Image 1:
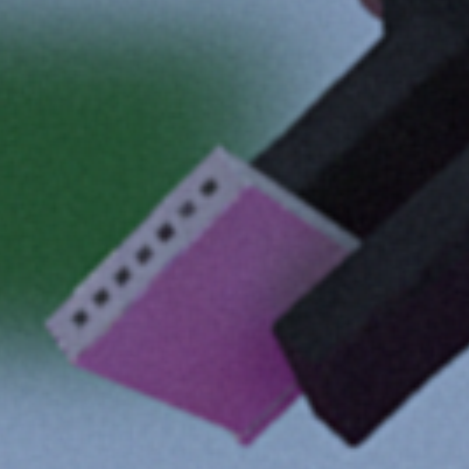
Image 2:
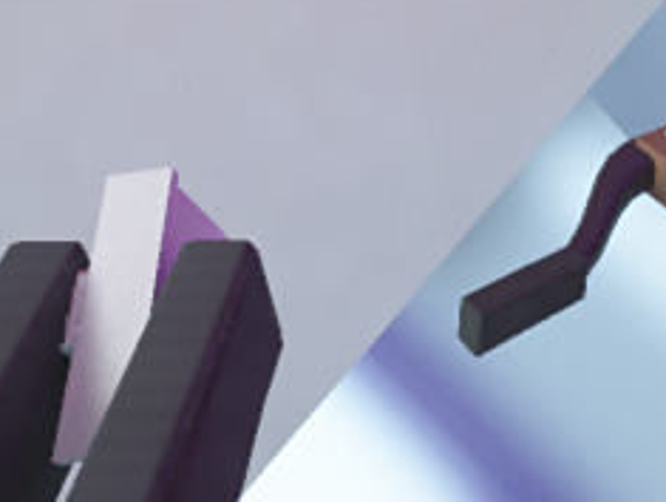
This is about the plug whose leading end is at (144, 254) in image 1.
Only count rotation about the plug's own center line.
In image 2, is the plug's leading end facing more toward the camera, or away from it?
Away

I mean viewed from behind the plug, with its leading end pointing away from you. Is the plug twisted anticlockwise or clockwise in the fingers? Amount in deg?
Anticlockwise, 9 deg
